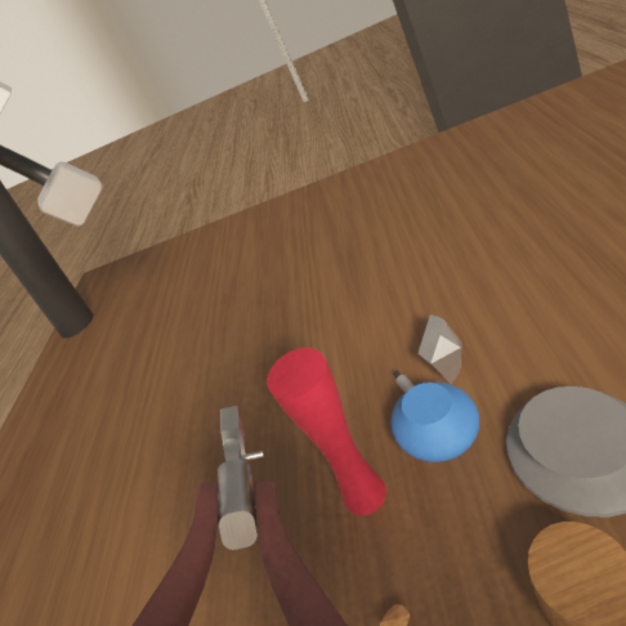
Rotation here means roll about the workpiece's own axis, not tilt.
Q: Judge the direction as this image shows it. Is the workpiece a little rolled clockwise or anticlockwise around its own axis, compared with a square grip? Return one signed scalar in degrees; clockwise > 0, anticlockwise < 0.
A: -10
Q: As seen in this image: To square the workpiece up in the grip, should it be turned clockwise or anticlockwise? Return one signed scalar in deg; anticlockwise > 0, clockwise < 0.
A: -10
